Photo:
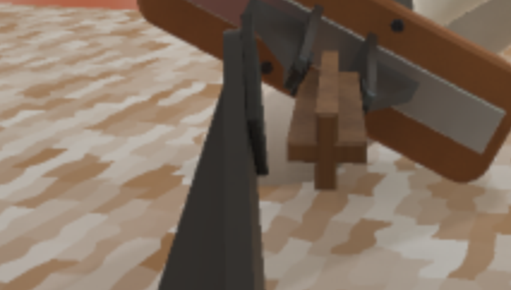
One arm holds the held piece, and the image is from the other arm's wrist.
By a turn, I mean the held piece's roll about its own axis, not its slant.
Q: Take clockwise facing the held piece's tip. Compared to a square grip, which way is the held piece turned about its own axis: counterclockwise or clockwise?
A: counterclockwise

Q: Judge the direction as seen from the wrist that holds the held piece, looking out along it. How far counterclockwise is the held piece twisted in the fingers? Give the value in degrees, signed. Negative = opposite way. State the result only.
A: -27
